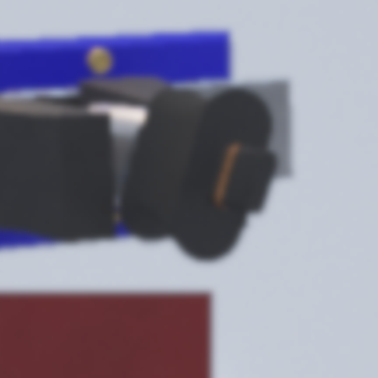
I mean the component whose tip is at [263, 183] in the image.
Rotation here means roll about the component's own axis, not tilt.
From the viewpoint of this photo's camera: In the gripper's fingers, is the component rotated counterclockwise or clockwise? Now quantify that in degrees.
clockwise, 20 degrees
